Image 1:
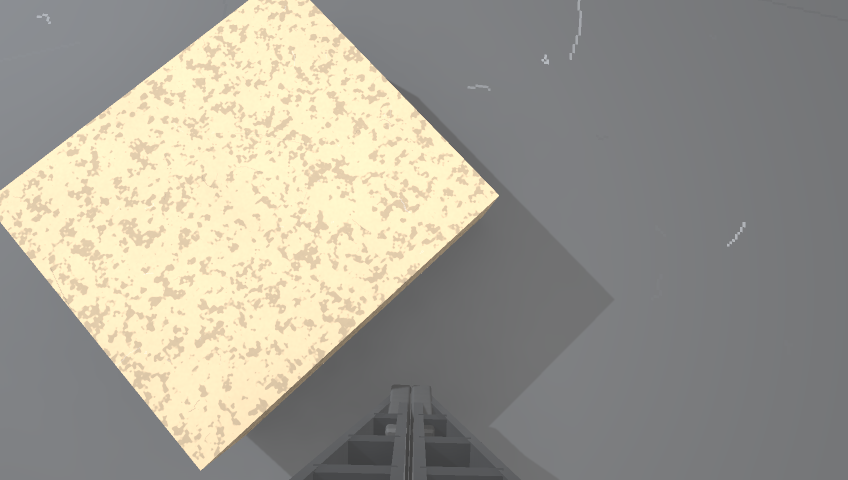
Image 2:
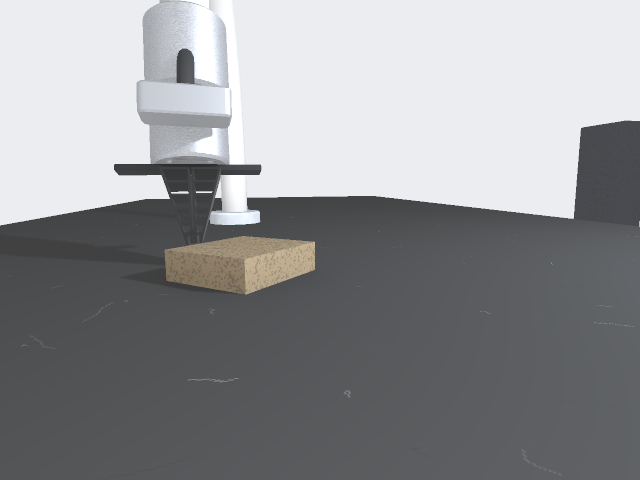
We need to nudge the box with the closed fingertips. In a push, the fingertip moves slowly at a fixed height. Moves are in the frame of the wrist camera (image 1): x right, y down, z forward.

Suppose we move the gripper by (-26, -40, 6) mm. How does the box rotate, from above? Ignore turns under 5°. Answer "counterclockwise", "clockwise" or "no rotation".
no rotation
